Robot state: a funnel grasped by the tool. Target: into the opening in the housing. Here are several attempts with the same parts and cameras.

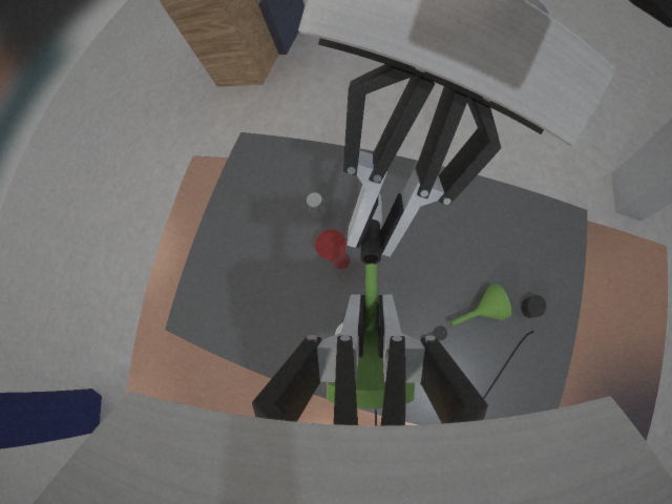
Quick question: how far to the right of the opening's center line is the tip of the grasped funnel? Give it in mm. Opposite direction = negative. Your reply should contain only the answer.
+0.3
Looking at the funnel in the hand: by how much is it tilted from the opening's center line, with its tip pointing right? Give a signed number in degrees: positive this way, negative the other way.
-0.4
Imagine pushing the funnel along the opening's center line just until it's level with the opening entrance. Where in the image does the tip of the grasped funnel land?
(371, 253)

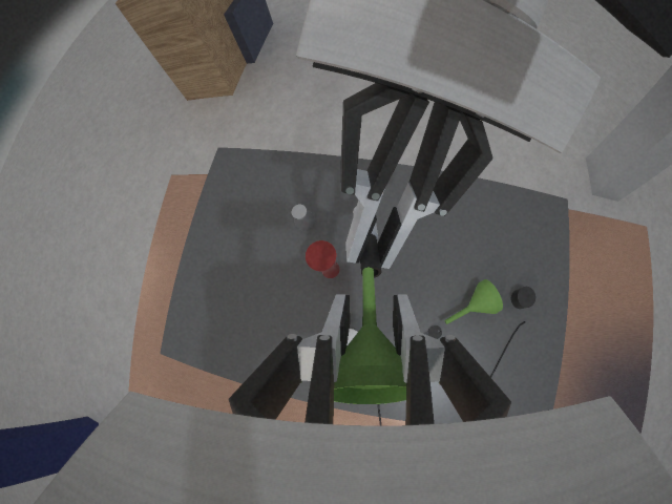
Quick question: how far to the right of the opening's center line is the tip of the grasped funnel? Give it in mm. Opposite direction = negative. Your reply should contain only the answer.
-2.0
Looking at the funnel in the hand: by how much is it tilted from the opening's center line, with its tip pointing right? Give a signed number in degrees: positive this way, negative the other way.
+4.3
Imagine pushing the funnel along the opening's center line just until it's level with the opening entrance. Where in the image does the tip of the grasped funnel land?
(368, 269)

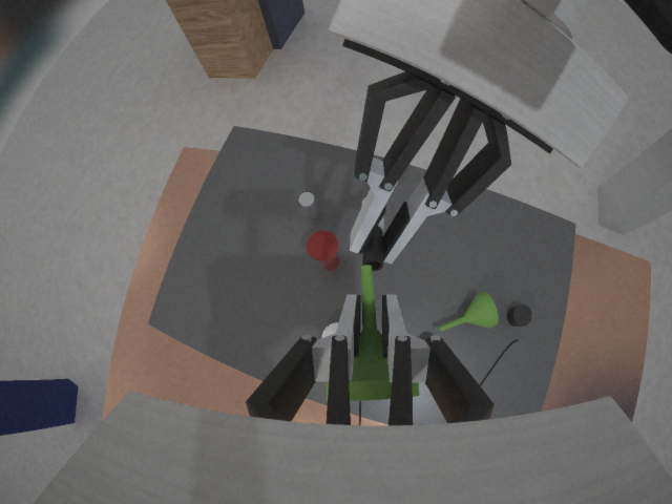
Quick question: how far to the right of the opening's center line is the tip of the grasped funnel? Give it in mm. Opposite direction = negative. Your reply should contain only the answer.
-4.4
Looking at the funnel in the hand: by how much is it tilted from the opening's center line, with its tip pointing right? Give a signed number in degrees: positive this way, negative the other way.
-3.7
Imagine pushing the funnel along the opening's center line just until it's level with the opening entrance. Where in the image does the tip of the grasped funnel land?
(366, 263)

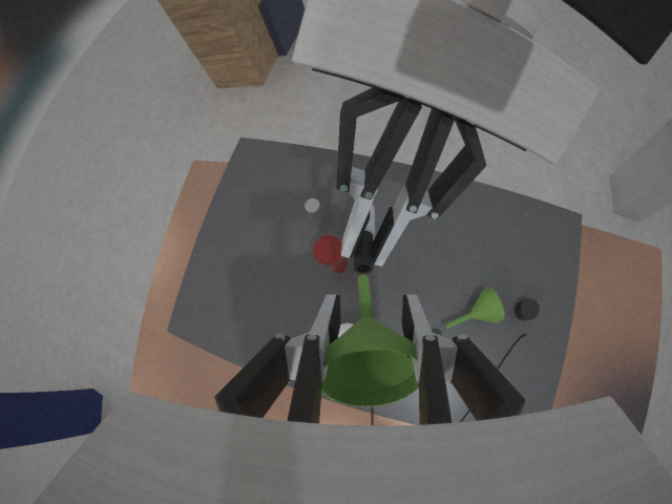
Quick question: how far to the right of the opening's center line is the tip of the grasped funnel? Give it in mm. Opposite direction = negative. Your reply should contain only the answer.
0.0
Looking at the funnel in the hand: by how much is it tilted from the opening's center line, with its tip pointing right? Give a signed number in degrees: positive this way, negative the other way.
-3.7
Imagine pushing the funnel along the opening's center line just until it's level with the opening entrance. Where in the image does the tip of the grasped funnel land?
(363, 268)

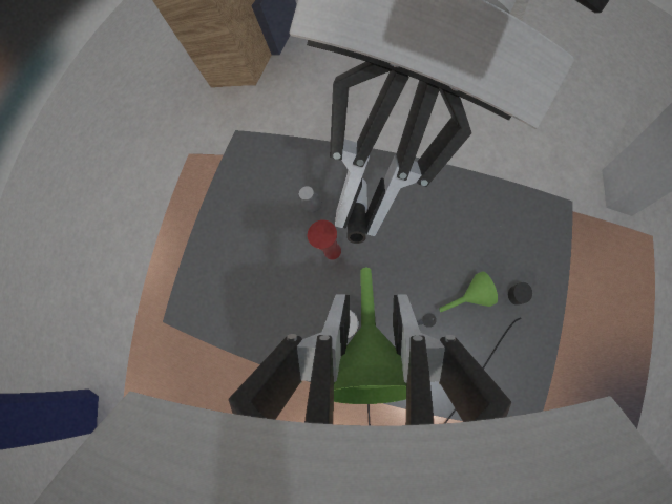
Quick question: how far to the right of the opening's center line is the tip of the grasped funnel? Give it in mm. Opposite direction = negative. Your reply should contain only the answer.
+6.4
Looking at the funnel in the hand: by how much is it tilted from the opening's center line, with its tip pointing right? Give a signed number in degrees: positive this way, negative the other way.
-1.9
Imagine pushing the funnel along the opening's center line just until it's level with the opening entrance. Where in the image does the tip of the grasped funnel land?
(365, 237)

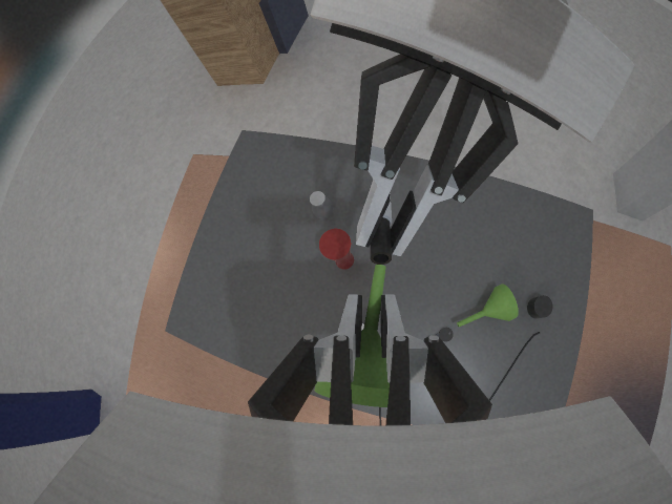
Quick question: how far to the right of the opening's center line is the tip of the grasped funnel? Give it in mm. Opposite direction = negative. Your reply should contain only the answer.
-0.4
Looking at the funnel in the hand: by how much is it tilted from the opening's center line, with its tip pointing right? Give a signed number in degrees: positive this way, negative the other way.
+9.4
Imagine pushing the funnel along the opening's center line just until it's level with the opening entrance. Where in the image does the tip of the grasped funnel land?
(380, 262)

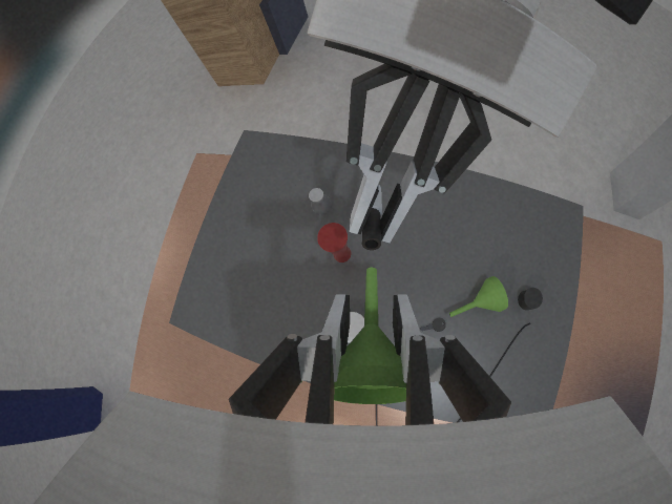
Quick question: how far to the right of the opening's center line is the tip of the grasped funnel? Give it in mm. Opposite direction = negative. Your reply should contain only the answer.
0.0
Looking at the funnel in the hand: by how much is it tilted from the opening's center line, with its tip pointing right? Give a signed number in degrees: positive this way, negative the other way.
0.0
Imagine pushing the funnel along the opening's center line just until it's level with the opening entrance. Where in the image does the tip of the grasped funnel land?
(371, 244)

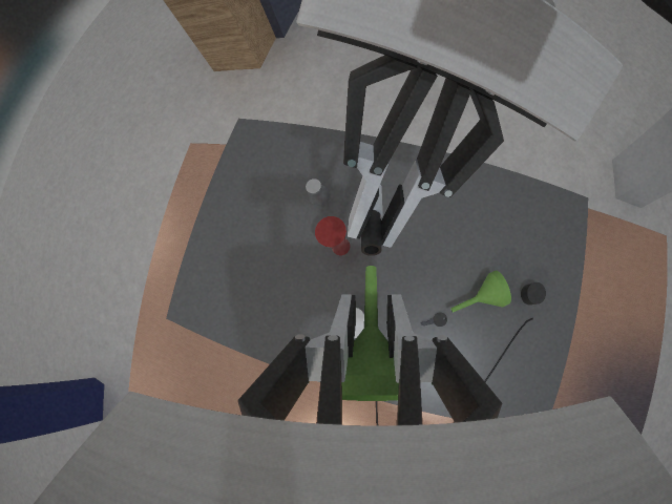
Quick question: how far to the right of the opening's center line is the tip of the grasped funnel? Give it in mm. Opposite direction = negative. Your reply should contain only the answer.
-0.3
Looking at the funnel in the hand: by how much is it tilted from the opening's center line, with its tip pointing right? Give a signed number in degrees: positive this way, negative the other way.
-0.2
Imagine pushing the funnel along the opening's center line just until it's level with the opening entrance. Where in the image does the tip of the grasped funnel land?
(371, 254)
